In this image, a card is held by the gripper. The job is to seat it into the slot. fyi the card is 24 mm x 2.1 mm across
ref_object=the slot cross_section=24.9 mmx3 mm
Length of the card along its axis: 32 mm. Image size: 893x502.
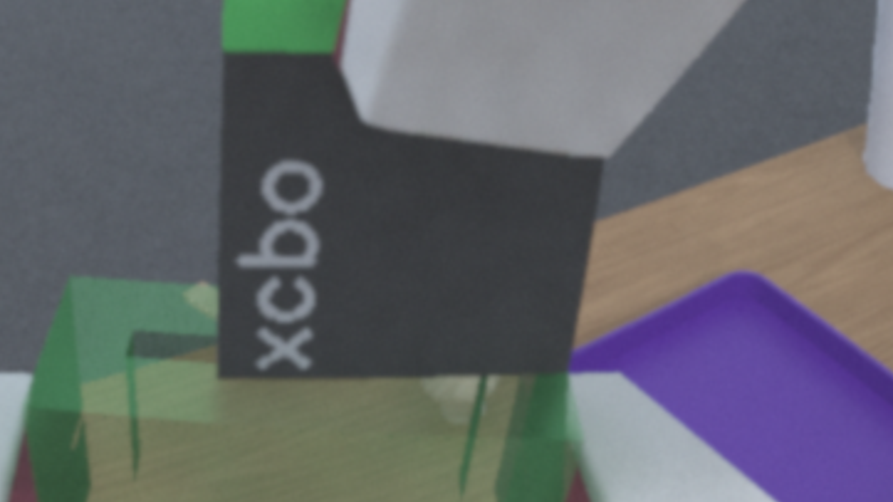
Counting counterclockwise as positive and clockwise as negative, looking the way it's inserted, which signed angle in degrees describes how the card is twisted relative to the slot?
7°
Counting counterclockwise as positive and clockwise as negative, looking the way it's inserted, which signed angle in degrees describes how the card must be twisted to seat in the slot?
-7°
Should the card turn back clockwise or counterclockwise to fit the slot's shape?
clockwise
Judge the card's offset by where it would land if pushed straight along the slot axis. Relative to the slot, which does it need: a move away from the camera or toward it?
away
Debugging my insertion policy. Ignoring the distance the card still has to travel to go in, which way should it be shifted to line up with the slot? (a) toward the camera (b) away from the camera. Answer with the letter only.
b
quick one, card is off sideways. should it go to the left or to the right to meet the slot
to the left
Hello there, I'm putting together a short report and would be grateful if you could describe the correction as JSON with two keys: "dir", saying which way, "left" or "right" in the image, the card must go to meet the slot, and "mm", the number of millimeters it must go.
{"dir": "left", "mm": 6.0}
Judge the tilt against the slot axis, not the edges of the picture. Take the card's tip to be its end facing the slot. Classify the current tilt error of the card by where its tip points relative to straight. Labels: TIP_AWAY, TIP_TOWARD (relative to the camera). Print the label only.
TIP_TOWARD
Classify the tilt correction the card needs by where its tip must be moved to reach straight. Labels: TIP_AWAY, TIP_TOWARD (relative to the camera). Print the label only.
TIP_AWAY
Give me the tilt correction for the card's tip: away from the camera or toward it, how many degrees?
Away from the camera, 10°
